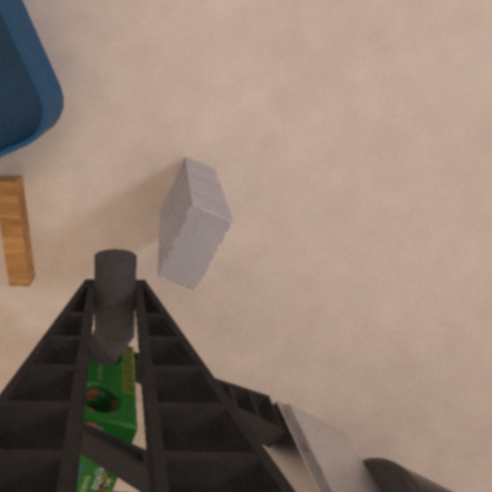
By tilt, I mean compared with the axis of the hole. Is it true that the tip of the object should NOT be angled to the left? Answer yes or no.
no

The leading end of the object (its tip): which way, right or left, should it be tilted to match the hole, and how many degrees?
Left, 16°

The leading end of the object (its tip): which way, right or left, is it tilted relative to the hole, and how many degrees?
Right, 16°
